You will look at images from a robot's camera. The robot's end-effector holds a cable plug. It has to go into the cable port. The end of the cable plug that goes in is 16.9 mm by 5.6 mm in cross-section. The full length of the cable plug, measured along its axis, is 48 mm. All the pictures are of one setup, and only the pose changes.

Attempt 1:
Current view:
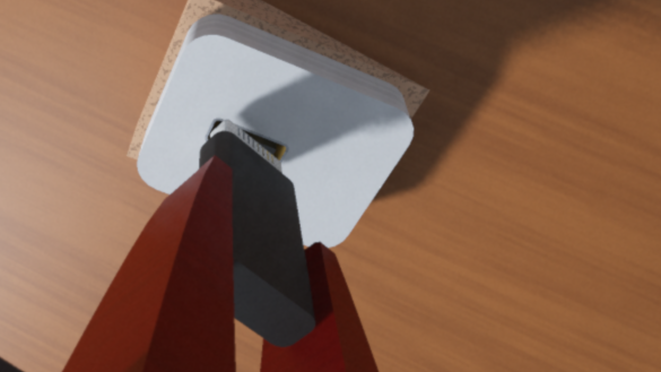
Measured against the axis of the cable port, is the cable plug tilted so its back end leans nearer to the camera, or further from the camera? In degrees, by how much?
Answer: Nearer, 1°

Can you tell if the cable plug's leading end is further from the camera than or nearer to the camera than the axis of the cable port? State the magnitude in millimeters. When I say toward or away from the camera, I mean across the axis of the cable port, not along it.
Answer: Further, 0.1 mm

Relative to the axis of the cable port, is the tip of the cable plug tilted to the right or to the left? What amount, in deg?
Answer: Left, 4°

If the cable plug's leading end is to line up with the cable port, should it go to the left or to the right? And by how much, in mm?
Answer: 0.0 mm

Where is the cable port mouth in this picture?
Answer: (246, 143)

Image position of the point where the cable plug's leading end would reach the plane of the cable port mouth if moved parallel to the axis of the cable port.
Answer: (246, 143)

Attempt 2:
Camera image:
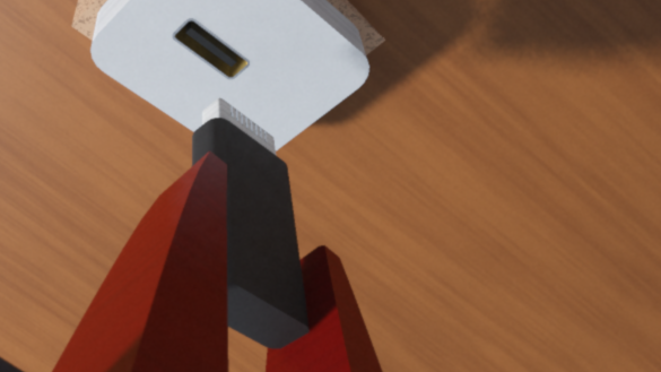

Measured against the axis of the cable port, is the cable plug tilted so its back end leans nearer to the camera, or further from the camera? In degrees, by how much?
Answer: 0°

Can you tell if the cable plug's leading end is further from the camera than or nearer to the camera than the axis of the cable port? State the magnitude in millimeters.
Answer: Further, 10.7 mm

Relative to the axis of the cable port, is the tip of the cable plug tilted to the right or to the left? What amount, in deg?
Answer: 0°

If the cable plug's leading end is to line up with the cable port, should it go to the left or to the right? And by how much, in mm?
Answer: Left, 5.2 mm

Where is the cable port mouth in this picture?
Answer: (211, 50)

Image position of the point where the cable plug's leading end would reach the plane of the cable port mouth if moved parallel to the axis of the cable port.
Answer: (236, 87)

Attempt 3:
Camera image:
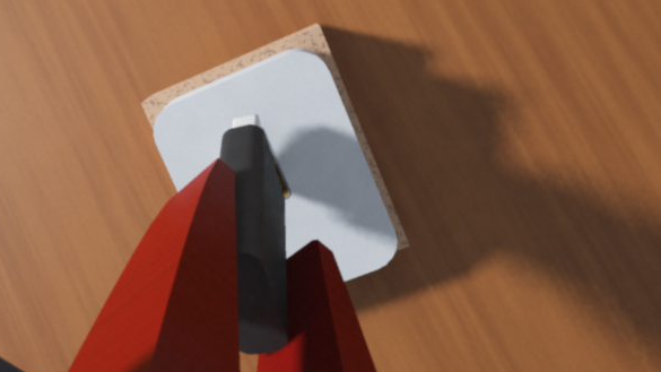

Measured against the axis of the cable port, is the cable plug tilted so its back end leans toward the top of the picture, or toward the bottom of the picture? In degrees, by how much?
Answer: Down, 20°

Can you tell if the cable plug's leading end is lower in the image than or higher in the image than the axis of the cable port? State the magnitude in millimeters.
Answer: Higher, 4.8 mm

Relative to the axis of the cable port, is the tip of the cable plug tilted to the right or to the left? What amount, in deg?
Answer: Left, 1°

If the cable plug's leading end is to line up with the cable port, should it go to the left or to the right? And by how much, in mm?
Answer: Right, 1.8 mm

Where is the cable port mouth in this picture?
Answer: (263, 166)

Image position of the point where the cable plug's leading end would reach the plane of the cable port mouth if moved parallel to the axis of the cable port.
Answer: (255, 145)

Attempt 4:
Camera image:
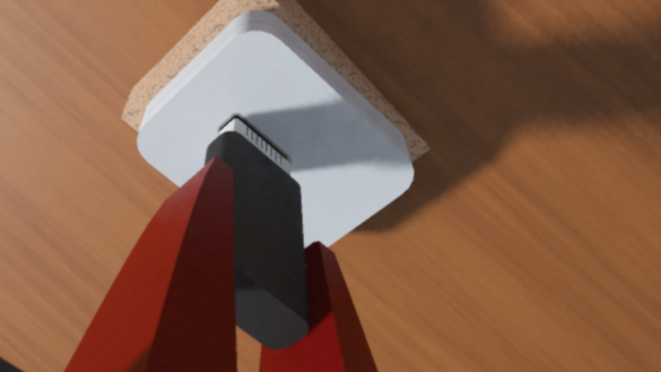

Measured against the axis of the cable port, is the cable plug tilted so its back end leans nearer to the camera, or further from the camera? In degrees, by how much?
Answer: 0°

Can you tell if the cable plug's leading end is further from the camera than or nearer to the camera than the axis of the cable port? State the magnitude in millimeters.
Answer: 0.0 mm

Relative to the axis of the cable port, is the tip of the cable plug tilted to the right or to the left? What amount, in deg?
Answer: 0°

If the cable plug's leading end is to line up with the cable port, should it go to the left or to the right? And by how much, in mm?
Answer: 0.0 mm

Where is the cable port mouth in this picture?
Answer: (255, 145)

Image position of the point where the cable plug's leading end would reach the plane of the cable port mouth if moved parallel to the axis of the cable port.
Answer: (255, 145)

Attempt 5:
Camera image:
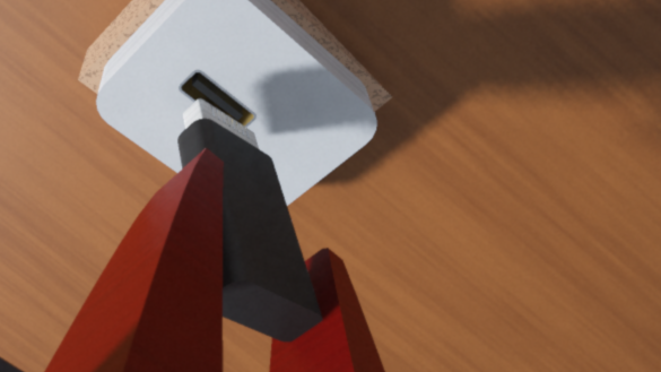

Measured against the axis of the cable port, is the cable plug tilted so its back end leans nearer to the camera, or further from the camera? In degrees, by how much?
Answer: Further, 7°

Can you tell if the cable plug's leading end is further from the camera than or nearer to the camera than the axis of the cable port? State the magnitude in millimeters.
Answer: Further, 2.7 mm

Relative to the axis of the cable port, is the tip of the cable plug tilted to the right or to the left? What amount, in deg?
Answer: Left, 8°

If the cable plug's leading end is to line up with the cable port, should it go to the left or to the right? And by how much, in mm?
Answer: Left, 0.2 mm

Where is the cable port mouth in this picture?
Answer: (217, 102)

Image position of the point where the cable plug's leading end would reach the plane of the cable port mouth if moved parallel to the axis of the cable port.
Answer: (219, 112)

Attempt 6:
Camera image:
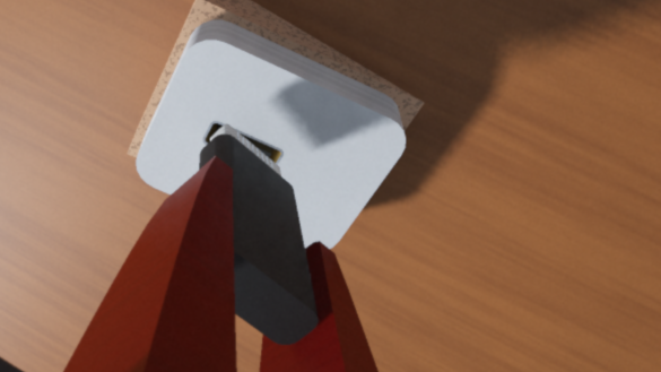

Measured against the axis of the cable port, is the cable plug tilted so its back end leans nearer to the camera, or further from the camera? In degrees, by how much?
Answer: Nearer, 4°

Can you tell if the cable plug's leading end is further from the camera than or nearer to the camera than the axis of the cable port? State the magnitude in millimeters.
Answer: Nearer, 1.5 mm

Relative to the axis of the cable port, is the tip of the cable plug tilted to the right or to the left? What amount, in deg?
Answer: Left, 6°

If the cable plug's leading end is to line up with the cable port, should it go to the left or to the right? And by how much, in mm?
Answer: Left, 0.8 mm

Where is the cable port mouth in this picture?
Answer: (243, 146)

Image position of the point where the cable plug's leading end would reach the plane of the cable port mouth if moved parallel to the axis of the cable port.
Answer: (247, 141)

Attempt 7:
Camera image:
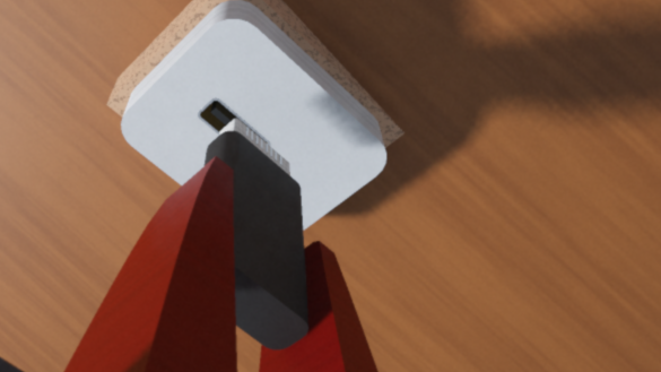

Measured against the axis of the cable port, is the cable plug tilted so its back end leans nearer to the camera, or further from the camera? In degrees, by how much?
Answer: 0°

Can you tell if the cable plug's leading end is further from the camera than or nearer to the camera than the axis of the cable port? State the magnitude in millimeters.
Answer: Nearer, 0.5 mm

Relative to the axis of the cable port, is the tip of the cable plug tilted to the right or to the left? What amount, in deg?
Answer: 0°

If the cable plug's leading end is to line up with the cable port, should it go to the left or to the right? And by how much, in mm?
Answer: Left, 4.9 mm

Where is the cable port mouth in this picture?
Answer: (234, 130)

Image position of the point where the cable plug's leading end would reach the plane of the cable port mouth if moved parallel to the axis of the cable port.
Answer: (255, 129)

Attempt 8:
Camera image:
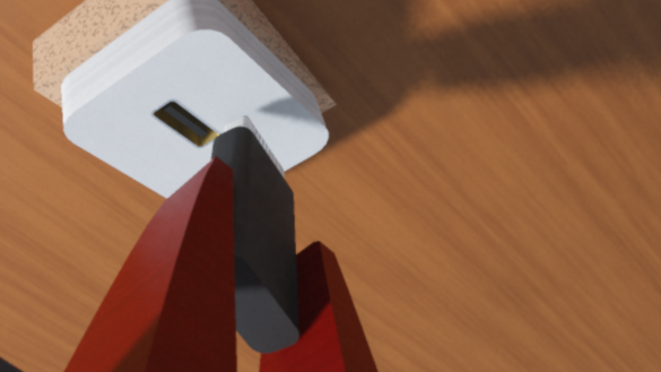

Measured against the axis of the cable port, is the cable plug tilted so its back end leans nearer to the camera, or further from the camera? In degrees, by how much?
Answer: Nearer, 22°

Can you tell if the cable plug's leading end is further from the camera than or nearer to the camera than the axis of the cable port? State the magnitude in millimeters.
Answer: Further, 5.9 mm

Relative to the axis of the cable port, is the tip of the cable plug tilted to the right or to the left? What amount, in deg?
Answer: Right, 11°

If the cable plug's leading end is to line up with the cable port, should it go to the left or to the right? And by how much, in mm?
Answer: Left, 13.3 mm

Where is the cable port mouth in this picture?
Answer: (186, 124)

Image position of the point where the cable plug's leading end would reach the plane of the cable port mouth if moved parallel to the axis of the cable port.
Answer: (249, 127)
